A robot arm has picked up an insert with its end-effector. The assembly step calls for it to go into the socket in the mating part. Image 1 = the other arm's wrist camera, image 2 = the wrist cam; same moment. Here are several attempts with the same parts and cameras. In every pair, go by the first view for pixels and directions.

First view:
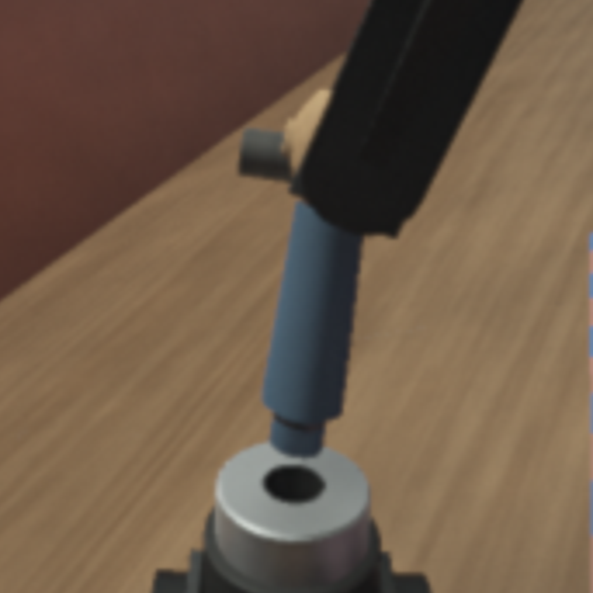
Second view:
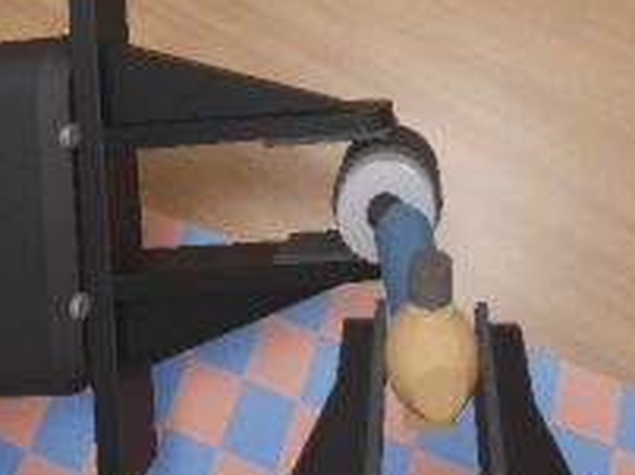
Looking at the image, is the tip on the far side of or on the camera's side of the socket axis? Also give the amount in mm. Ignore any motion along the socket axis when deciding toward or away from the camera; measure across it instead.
3 mm to the far side

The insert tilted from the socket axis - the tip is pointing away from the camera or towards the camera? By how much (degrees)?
7.0 deg towards

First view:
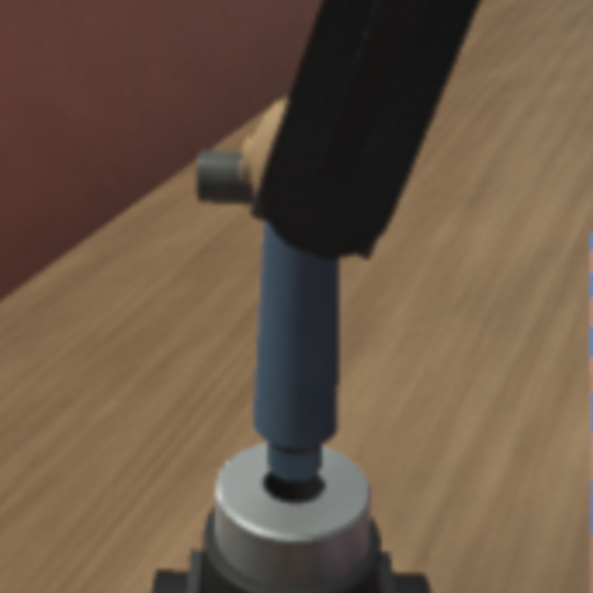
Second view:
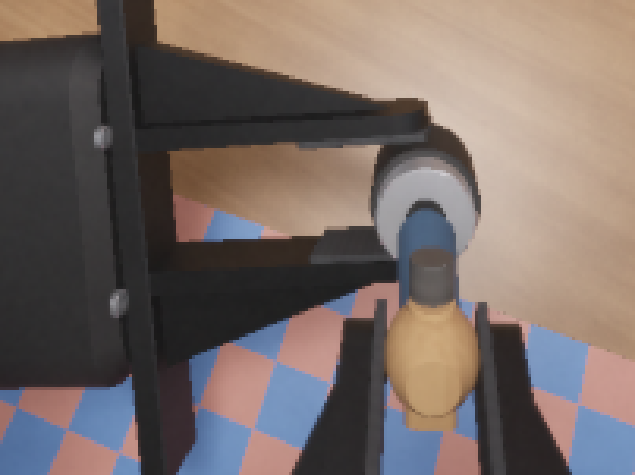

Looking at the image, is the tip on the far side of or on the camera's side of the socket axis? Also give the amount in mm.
0 mm

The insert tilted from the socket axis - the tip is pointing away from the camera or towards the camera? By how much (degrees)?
0.0 deg
